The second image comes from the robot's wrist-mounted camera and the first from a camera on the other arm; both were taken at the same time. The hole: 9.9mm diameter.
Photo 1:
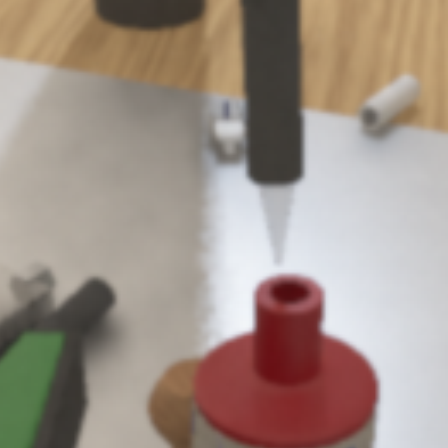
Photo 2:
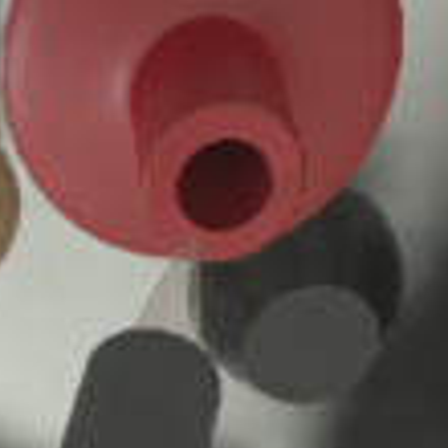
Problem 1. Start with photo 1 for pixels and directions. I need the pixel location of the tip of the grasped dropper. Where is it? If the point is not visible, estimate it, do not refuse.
(278, 265)
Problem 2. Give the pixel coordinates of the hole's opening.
(289, 292)
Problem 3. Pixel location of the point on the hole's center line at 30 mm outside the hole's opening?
(293, 178)
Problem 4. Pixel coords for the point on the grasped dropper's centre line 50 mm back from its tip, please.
(271, 48)
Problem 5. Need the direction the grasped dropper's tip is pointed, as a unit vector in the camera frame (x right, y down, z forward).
[0.03, 0.95, 0.33]
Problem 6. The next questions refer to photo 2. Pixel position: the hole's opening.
(224, 186)
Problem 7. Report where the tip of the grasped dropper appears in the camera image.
(191, 244)
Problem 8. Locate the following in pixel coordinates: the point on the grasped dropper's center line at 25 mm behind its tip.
(145, 412)
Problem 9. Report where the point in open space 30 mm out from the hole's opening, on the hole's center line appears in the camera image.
(259, 351)
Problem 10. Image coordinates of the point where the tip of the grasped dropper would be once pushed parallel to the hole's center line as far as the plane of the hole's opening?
(187, 223)
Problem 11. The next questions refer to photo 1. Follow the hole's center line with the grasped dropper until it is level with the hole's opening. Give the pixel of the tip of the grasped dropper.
(278, 281)
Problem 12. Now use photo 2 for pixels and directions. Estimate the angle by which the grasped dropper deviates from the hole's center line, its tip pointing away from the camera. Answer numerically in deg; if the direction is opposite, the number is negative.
-4
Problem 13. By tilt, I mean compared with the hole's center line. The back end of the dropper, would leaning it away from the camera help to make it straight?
No
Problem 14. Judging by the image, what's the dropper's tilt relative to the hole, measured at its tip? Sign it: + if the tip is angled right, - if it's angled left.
16°
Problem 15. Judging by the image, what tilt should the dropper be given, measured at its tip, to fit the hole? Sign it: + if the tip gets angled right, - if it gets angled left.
-16°
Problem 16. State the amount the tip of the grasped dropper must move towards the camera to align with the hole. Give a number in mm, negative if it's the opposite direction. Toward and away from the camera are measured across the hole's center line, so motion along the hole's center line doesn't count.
3
